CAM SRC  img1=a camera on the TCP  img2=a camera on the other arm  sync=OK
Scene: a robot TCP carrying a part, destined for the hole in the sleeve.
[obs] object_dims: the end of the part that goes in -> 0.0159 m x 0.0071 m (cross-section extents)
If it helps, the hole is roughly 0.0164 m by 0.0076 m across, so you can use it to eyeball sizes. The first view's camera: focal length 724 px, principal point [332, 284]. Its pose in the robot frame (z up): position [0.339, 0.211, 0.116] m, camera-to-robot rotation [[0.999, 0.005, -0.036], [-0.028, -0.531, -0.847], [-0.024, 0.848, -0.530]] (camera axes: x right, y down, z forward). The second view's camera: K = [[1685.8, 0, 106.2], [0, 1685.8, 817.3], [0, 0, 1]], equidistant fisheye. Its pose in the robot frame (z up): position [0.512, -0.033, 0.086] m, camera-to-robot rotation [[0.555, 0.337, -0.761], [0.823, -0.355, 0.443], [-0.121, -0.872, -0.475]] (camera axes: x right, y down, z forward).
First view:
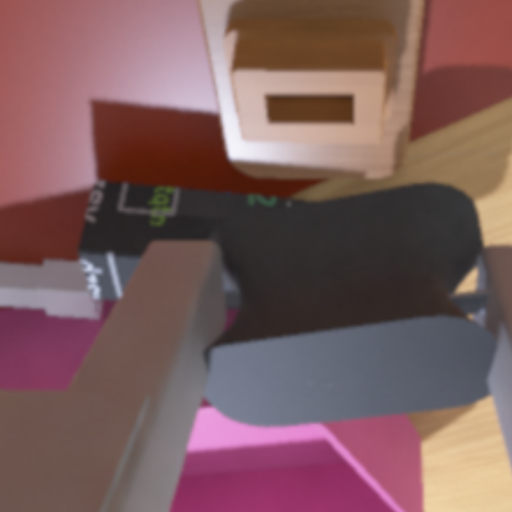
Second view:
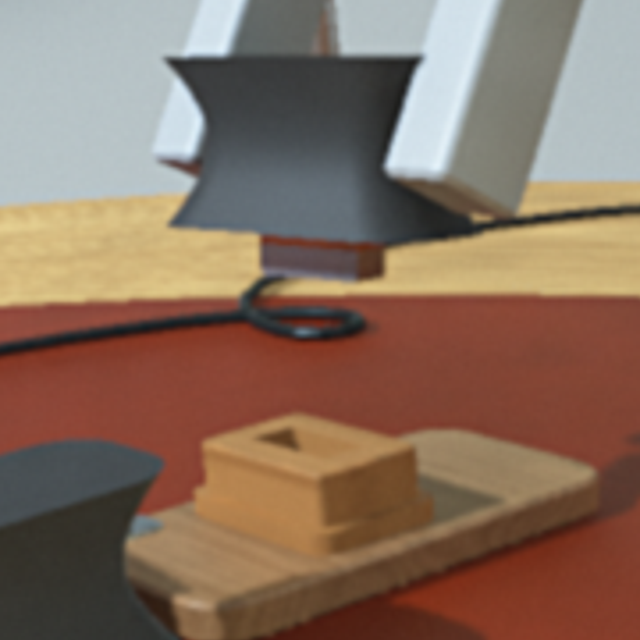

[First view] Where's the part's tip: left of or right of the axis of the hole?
Right
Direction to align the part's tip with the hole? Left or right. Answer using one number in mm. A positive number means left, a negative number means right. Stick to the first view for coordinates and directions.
7
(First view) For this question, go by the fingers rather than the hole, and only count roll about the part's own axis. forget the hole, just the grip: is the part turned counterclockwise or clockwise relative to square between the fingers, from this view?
counterclockwise
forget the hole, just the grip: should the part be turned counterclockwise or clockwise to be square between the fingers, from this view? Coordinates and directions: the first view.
clockwise
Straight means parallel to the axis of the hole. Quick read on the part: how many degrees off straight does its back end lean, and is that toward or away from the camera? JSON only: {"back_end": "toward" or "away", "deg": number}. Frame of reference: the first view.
{"back_end": "toward", "deg": 6}
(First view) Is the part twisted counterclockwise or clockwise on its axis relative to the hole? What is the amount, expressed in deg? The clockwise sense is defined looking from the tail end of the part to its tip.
Counterclockwise, 15°
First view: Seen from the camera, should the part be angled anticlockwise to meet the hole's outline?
No
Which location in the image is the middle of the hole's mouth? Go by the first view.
[309, 109]
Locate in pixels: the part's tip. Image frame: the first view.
[346, 220]
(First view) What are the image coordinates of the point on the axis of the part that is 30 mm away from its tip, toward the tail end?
[345, 376]
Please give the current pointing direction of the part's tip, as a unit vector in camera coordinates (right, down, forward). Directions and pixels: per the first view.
[0.02, -0.79, 0.61]
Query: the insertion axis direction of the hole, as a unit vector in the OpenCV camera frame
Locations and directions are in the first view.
[0.02, -0.85, 0.53]
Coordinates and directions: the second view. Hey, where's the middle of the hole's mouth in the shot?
[307, 442]
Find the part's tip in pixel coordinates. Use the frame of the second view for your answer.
[322, 276]
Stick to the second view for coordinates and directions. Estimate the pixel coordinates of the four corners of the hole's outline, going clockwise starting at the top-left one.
[251, 438], [292, 426], [364, 446], [323, 458]
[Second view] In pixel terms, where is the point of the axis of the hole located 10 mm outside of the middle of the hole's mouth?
[301, 375]
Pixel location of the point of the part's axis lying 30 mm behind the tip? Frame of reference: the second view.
[320, 58]
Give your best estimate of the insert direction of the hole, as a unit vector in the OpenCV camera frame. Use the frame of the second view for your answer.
[0.12, 0.87, 0.47]
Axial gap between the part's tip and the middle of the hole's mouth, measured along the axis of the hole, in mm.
25 mm
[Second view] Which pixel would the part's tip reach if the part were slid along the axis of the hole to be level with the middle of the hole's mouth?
[337, 451]
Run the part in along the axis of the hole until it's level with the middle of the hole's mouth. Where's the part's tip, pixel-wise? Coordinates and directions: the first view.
[348, 111]
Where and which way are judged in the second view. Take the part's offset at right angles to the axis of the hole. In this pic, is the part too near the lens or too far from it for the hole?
Too near
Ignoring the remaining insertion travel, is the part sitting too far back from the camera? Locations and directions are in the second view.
No.
